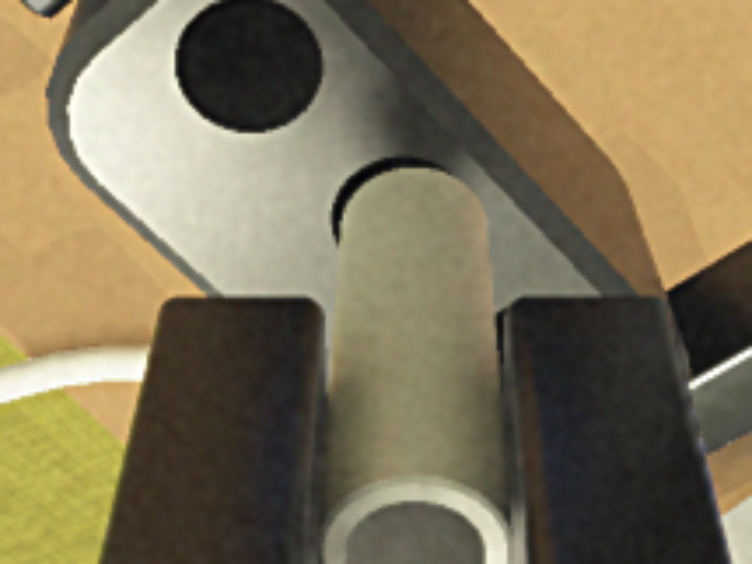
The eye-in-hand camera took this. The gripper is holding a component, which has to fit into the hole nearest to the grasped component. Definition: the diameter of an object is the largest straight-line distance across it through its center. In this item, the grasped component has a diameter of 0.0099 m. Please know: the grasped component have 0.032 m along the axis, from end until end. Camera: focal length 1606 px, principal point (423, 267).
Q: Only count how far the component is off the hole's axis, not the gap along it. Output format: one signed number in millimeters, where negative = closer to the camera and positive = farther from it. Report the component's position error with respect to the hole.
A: -3.6
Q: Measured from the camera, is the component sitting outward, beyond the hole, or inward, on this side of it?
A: Inward
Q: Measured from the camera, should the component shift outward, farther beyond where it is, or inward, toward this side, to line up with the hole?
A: Outward
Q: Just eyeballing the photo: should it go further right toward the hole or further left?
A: It should go further left.
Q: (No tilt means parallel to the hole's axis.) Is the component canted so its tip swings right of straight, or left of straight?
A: Right
